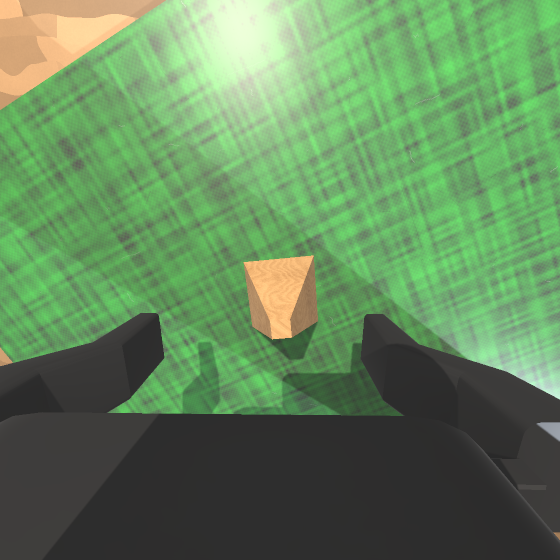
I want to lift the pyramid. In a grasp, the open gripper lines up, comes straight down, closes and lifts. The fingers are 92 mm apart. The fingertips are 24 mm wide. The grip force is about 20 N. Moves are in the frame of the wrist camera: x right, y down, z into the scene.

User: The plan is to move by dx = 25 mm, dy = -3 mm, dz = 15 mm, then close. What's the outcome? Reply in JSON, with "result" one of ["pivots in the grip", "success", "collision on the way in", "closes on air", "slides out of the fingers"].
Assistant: {"result": "success"}

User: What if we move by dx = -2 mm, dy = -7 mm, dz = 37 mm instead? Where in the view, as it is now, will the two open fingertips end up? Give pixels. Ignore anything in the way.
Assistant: [187, 310] and [339, 311]

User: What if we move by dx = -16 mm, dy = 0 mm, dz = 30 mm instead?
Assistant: [158, 325] and [317, 325]

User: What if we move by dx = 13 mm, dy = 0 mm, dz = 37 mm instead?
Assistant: [211, 323] and [362, 323]

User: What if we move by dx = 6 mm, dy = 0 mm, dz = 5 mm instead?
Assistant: [179, 334] and [371, 335]

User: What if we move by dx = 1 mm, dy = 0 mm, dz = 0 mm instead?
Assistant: [163, 337] and [364, 338]

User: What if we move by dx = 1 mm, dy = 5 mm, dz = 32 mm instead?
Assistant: [188, 333] and [345, 334]

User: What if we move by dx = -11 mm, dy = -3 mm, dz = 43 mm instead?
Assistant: [176, 317] and [322, 317]

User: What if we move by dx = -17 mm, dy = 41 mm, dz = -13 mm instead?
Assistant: [104, 446] and [331, 449]
